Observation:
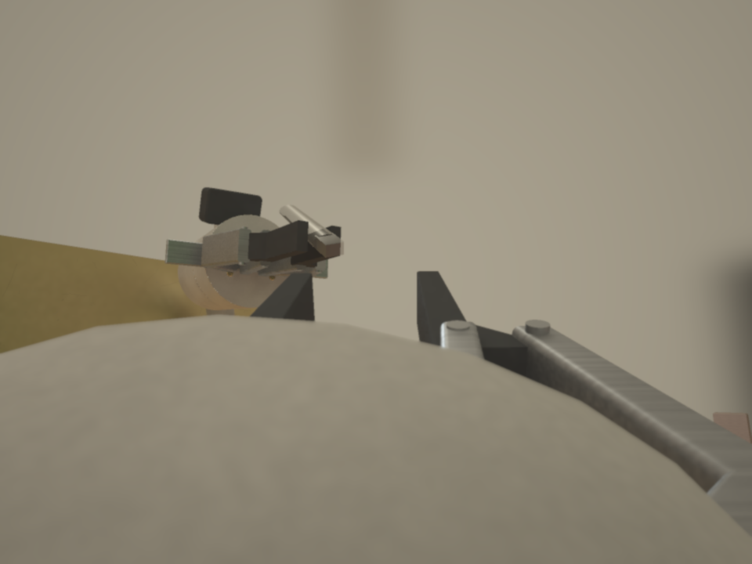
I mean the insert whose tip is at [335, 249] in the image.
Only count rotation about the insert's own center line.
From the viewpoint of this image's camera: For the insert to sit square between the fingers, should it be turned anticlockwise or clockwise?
clockwise
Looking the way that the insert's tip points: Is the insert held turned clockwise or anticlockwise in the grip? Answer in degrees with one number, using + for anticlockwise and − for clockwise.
-16
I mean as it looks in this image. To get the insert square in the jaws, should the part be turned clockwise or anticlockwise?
clockwise
